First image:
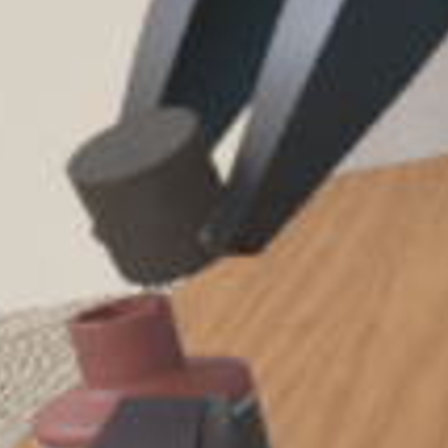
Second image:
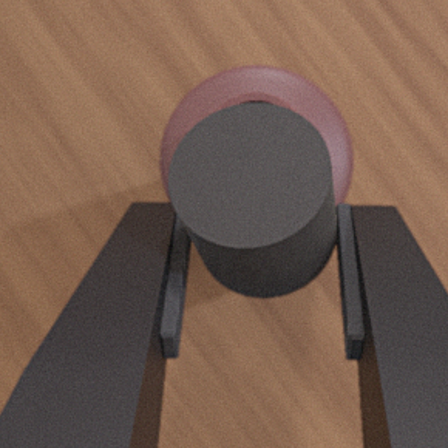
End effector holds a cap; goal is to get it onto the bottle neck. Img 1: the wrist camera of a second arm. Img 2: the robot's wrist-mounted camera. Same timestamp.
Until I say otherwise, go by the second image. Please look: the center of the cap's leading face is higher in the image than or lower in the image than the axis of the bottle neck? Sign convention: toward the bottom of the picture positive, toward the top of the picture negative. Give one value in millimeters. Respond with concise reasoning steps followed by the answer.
Leading end at [267, 232], bottle neck at [256, 140]
Gap along the axis ≈ 5.7 mm
Pushed straight on, it lands at [267, 236]
Its miss has a component of 95.8 px toward the bottom of the picture
Scale that way ≈ 5.36 px/mm
Offset = 95.8 / 5.36 = 17.9 mm
Final answer: 17.9

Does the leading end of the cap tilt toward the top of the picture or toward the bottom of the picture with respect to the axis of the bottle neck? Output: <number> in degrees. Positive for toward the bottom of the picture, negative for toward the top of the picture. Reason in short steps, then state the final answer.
Leading end at [267, 232]
20 mm back along its center line: [251, 178]
If it were straight, that would be at [268, 217]
The difference has a component of 39.5 px toward the top of the picture
At about 6.57 px/mm, that's 39.5 / 6.57 = 6.0 mm
Its rear end leans asin(6.0 / 20) = 17° that way, so its leading end points toward the bottom of the picture
Final answer: 17
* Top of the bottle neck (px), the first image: [117, 308]
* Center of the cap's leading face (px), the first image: [181, 248]
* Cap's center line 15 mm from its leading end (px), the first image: [147, 179]
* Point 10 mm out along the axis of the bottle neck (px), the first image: [101, 254]
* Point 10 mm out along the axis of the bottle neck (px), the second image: [255, 126]
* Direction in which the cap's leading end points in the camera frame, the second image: [0.10, 0.43, 0.90]
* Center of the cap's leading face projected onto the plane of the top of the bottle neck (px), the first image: [188, 277]

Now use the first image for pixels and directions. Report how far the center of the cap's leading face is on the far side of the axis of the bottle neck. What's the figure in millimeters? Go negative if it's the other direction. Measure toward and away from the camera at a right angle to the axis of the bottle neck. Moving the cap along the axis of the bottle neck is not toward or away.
11.6

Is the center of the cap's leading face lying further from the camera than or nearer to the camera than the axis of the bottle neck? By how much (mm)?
11.6 mm further
